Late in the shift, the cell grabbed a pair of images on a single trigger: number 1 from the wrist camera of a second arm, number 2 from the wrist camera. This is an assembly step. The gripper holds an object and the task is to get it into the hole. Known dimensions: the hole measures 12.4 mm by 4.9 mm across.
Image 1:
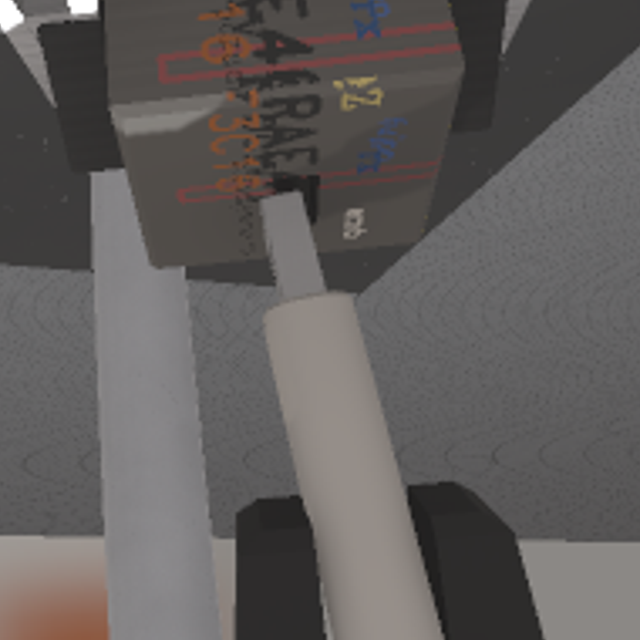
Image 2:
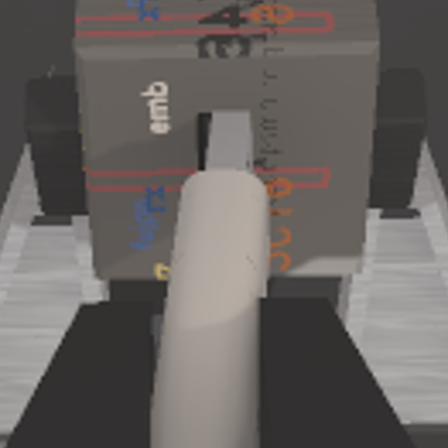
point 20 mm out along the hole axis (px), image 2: (222, 277)
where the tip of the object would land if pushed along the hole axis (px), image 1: (280, 207)

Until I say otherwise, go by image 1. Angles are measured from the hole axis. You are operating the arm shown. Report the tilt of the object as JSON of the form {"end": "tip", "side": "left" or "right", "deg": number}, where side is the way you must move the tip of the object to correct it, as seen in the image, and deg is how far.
{"end": "tip", "side": "right", "deg": 5}

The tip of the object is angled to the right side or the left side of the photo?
It is angled to the left side.
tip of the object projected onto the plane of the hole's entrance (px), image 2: (233, 145)
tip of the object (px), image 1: (281, 213)
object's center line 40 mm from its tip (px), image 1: (375, 595)
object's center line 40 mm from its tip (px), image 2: (206, 407)
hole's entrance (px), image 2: (218, 151)

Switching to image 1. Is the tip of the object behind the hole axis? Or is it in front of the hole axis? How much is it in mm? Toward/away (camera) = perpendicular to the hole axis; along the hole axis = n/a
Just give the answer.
behind, 0.7 mm
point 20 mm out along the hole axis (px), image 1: (323, 376)
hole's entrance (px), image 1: (296, 202)

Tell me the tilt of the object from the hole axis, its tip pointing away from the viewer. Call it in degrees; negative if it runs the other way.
-4

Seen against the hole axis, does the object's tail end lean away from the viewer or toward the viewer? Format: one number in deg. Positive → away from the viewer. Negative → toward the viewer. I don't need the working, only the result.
4
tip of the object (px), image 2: (233, 150)
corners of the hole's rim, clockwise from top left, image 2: (196, 112), (239, 111), (239, 188), (198, 189)

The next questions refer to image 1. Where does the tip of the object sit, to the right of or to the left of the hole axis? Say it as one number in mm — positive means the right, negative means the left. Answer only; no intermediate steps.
-1.9

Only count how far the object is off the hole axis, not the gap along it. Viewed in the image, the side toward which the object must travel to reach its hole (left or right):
Right
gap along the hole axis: 0.7 mm
